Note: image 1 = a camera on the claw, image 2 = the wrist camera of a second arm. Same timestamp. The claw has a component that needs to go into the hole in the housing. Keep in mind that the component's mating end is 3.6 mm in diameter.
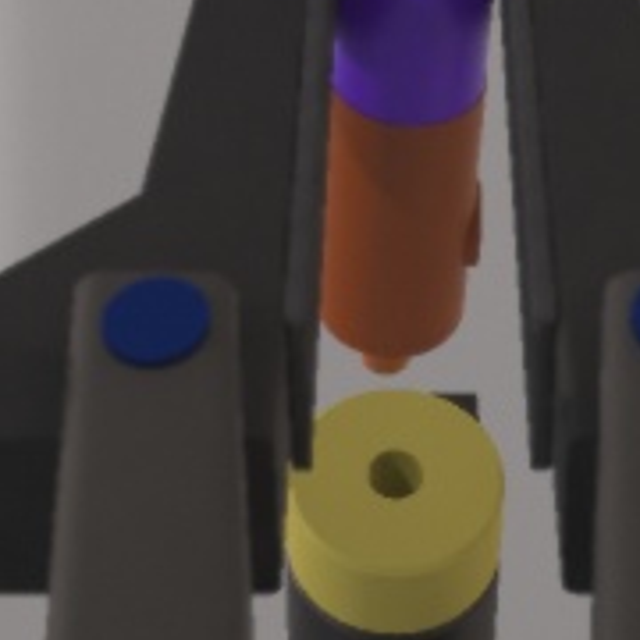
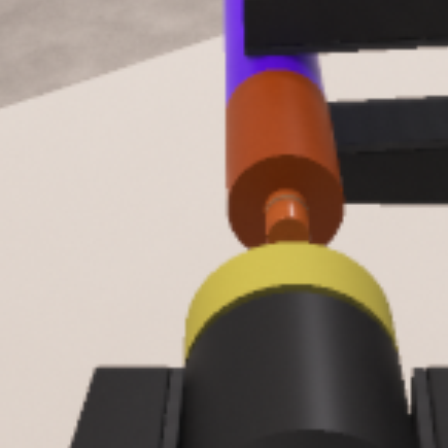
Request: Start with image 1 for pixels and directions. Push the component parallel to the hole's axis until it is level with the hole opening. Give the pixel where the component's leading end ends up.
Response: x=382, y=480
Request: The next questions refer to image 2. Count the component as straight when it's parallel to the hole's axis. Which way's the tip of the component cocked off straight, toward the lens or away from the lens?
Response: Toward
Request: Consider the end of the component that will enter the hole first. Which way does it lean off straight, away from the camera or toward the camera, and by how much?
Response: Toward the camera, 2°
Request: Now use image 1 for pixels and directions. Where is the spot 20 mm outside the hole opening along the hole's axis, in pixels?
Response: x=401, y=264
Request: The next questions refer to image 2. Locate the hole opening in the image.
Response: x=288, y=329
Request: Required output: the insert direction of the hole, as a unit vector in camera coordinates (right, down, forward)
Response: [0.05, 0.43, -0.90]
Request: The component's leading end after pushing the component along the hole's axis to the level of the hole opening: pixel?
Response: x=295, y=318
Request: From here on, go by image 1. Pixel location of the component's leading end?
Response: x=385, y=355
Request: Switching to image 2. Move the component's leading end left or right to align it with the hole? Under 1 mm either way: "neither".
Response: neither
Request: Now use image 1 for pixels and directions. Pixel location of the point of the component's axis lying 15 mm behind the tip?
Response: x=398, y=186
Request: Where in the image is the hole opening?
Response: x=395, y=474
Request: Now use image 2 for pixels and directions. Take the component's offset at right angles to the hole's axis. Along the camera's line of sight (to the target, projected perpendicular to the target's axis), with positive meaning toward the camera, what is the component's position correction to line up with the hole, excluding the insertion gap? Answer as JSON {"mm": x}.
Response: {"mm": -0.9}
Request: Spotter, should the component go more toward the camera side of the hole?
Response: No
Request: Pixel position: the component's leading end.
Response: x=288, y=236
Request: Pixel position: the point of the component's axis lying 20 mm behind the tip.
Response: x=279, y=136
